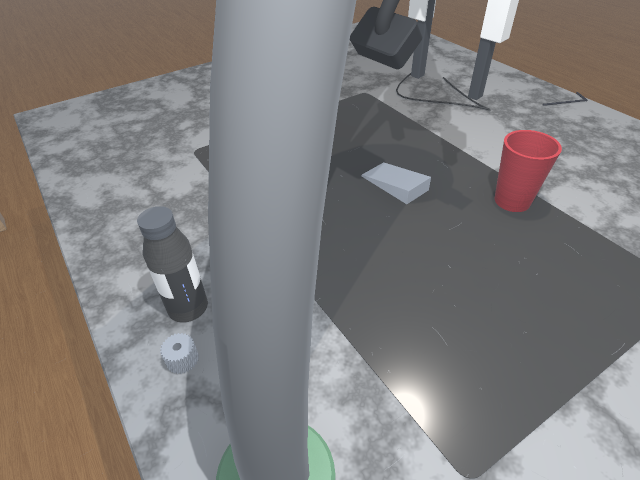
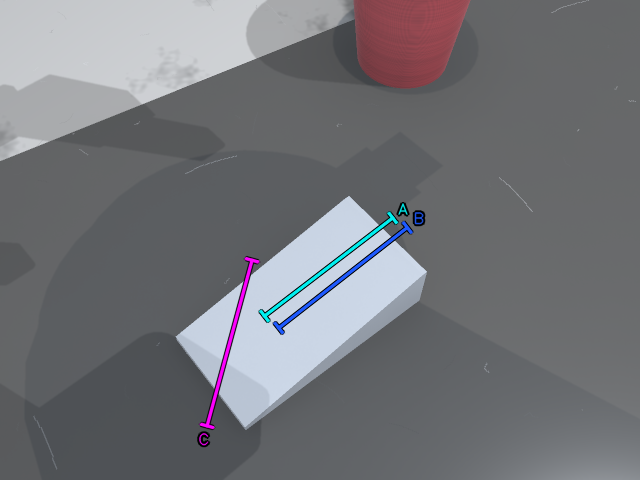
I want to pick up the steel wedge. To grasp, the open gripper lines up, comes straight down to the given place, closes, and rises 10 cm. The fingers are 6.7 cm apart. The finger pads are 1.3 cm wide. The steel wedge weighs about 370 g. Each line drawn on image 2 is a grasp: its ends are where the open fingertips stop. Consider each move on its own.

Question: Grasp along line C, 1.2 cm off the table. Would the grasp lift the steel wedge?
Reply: No

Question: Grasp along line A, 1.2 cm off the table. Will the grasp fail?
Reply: Yes
